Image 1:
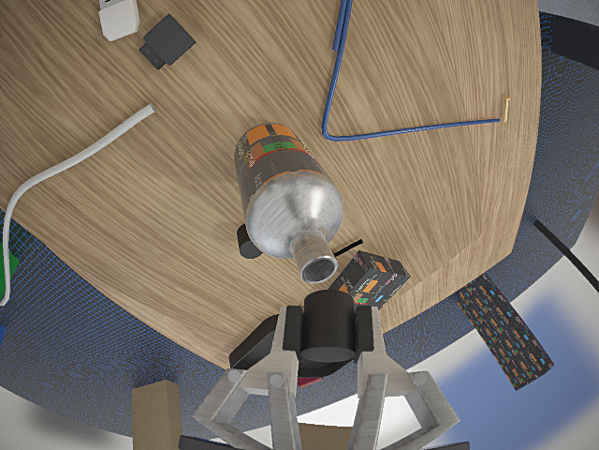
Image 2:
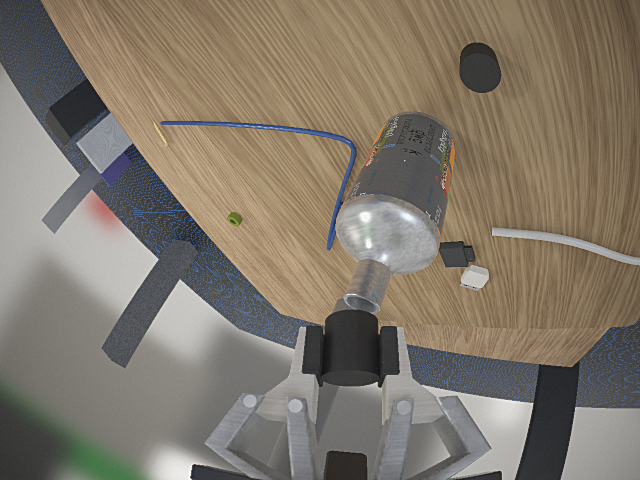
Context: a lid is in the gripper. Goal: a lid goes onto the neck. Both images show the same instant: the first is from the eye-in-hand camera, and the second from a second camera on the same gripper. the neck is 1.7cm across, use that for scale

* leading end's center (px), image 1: [329, 301]
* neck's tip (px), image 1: [319, 271]
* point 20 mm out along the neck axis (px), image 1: [335, 307]
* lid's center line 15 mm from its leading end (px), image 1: [328, 334]
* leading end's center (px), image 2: [351, 322]
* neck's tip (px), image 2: [361, 304]
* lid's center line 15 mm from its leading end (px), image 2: [351, 356]
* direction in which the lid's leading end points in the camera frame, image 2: [0.07, -0.73, 0.68]
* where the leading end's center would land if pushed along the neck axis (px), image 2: [361, 297]
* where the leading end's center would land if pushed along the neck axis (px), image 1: [320, 281]

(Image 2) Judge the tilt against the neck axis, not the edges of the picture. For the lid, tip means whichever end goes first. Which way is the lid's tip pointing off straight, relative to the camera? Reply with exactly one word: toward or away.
away

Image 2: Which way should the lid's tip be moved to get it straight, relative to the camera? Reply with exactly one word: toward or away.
toward

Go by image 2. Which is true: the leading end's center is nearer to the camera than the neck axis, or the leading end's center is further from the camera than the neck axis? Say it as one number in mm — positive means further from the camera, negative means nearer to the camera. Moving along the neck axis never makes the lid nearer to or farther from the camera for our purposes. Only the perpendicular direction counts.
-7.3

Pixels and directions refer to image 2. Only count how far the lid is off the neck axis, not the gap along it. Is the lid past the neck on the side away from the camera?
No

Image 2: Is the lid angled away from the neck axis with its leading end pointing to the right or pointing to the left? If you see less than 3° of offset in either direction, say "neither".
left

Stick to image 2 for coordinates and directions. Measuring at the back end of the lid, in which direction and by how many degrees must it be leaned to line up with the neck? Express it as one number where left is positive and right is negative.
+18.8°

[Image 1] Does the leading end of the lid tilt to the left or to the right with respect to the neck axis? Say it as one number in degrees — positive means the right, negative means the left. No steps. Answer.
21.0

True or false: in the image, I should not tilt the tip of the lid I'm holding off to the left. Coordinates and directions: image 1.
False
